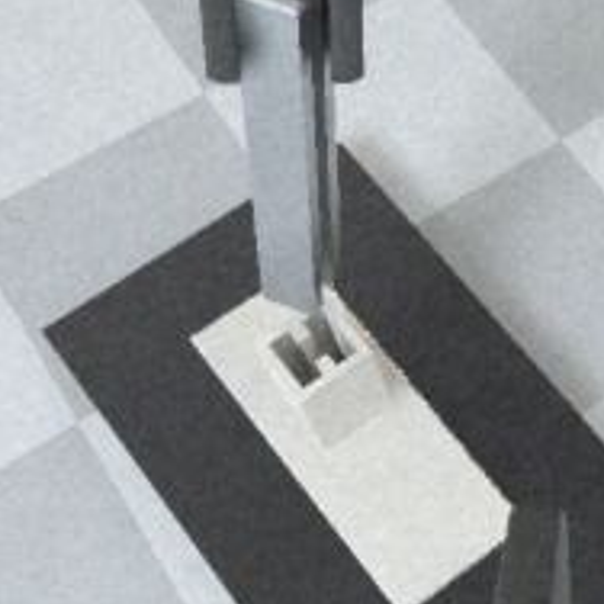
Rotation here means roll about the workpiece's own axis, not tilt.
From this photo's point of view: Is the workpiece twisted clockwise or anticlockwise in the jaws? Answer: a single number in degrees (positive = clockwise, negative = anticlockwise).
27.9
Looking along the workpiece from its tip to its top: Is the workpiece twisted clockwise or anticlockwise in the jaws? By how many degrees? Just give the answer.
27.9° anticlockwise
